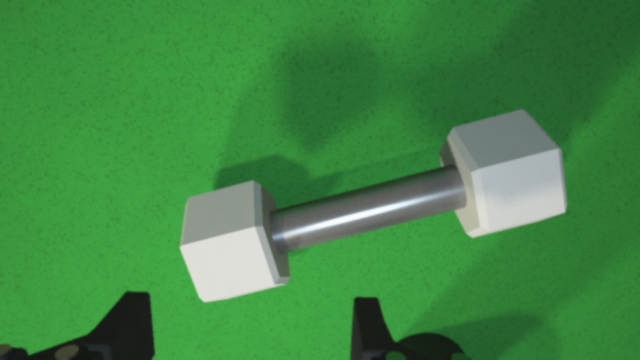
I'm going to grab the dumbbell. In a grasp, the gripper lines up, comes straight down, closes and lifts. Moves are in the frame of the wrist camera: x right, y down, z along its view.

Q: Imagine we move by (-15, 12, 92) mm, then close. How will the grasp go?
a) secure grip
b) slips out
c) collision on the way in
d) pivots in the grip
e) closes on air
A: b

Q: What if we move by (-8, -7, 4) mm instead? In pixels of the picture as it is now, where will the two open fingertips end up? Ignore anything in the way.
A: (132, 296) and (324, 300)

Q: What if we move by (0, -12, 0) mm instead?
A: (154, 285) and (353, 290)
